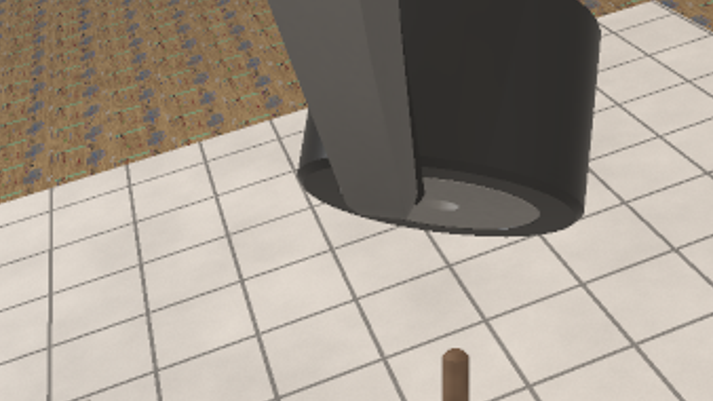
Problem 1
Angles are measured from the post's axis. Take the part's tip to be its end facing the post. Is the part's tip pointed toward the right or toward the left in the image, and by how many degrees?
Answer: Toward the left, 7°

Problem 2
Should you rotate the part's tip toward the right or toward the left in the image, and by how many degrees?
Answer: Toward the right, 7°

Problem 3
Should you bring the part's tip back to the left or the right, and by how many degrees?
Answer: The right, 7°

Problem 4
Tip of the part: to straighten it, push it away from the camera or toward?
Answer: Away

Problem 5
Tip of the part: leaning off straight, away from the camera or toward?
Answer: Toward

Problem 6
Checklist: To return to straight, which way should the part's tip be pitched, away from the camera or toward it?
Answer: The tip should be pitched 25° away from the camera.

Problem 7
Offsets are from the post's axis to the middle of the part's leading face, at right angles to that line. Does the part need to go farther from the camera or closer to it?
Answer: Farther from the camera, by 3 mm.

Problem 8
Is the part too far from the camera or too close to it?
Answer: Too close to the camera, by 3 mm.

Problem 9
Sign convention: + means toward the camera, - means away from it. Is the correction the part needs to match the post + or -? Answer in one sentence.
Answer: The correction is -.

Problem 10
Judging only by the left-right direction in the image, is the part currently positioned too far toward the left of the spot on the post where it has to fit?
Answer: Yes

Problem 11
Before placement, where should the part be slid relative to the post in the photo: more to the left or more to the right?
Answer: It should be slid more to the right.

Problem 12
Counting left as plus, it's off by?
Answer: 2 mm
